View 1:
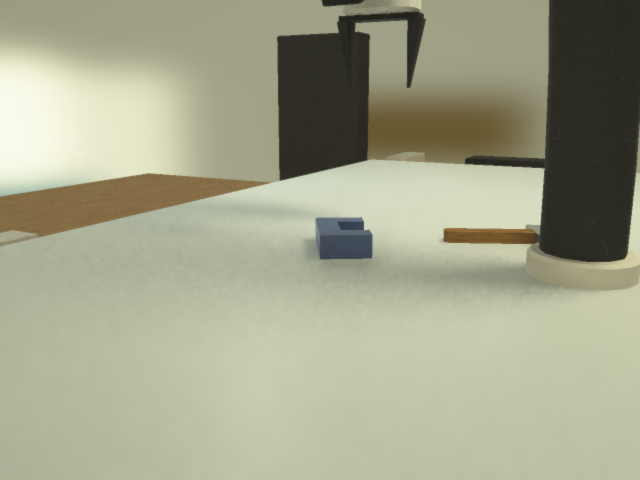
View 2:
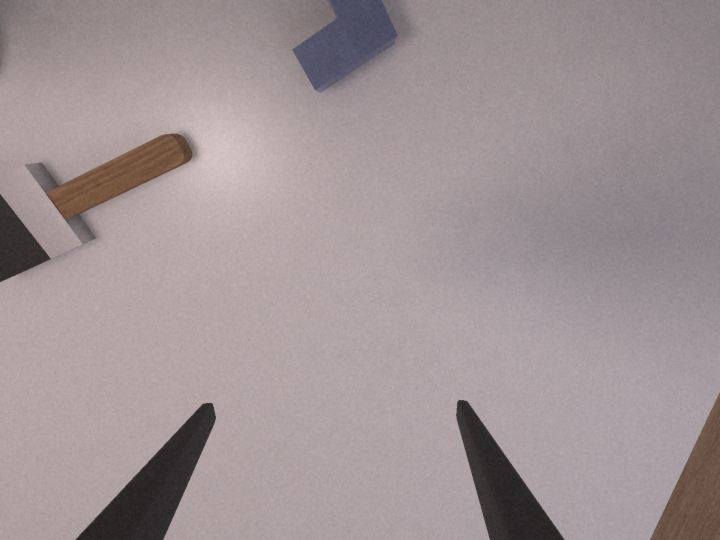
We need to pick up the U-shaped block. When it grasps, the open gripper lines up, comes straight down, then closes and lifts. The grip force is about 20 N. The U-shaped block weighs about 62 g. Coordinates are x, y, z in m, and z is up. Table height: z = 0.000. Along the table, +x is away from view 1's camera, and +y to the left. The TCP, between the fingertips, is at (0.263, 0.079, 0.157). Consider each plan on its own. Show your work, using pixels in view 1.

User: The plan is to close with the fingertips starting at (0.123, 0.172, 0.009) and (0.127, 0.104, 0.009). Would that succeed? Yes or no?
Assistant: Open fingertips: (294, 241) and (363, 240)
Their height above the table: 0.009 m
Way in: clear.
The fingers overlap it by 0.014 m from their tips.
Width at the pads: 0.020 m
Once gripped, the pads press on it head-on.
Weight: about 62 g
Center of mass: (338, 237), 0.011 m horizontally from the middle of where it's gripped
The pads can hold that.
Answer: Yes

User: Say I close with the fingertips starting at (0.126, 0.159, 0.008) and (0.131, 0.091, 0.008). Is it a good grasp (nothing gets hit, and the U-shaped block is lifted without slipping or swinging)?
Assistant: Open fingertips: (307, 241) and (375, 240)
Their height above the table: 0.008 m
Way in: clear.
The fingers overlap it by 0.015 m from their tips.
Width at the pads: 0.021 m
Once gripped, the pads press on it head-on.
Weight: about 62 g
Center of mass: (338, 237), 0.010 m horizontally from the middle of where it's gripped
The pads can hold that.
Answer: Yes.
